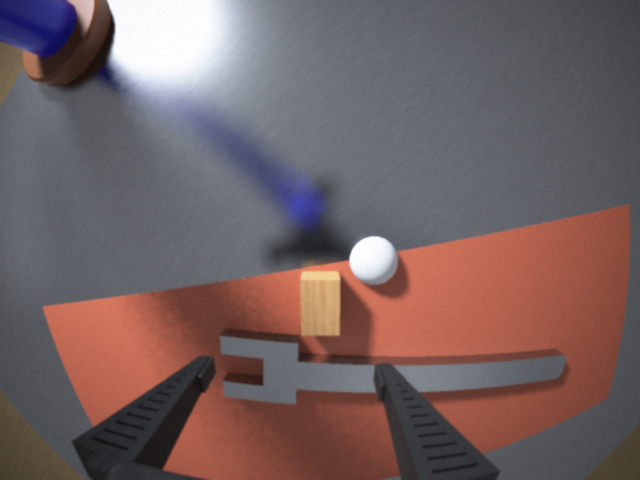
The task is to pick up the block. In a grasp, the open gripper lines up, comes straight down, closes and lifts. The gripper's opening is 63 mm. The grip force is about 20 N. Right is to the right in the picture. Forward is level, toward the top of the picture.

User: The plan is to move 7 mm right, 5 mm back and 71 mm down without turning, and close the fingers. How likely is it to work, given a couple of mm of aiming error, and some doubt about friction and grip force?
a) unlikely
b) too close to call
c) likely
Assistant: b

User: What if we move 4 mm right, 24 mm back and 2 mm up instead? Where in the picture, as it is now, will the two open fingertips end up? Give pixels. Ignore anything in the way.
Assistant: [230, 413] and [380, 419]

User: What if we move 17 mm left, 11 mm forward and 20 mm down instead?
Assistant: [191, 319] and [330, 326]
